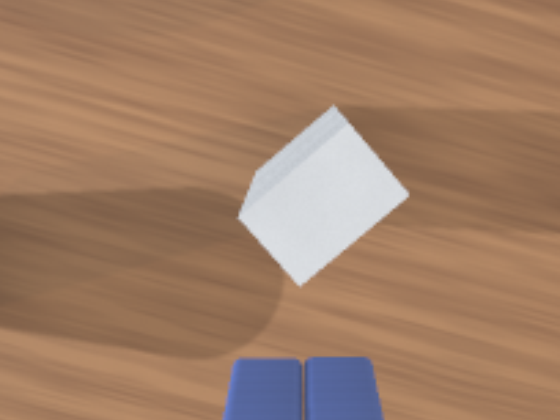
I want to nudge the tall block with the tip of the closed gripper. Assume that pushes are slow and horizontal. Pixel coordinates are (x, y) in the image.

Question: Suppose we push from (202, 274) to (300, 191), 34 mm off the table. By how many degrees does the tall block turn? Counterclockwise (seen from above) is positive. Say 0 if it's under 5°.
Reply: 0
